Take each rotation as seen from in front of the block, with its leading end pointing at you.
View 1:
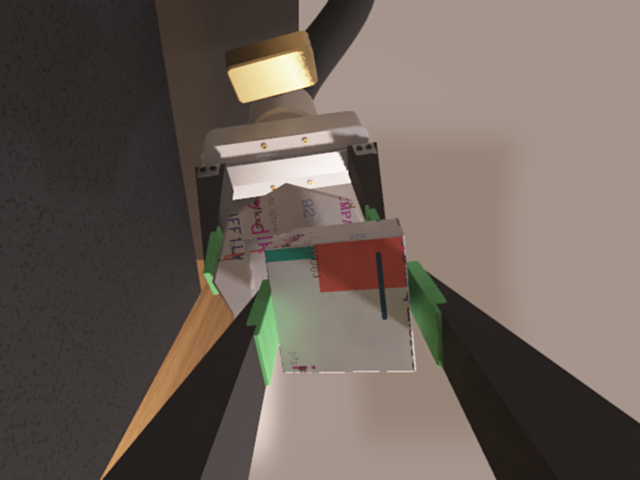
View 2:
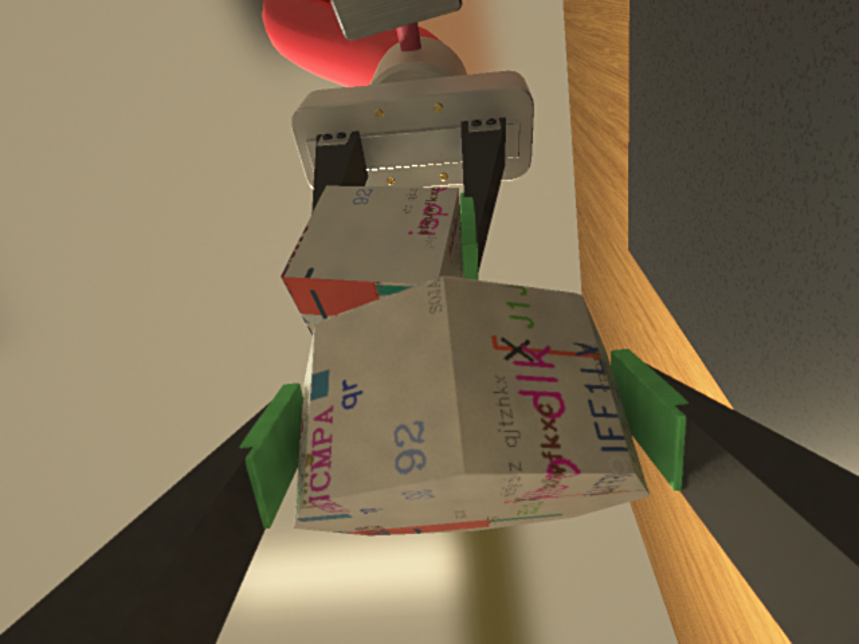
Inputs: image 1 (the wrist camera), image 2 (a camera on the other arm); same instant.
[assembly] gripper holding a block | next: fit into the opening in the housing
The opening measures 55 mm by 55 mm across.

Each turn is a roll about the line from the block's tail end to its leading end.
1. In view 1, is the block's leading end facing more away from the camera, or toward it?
Away
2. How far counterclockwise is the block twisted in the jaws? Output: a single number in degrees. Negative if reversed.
0
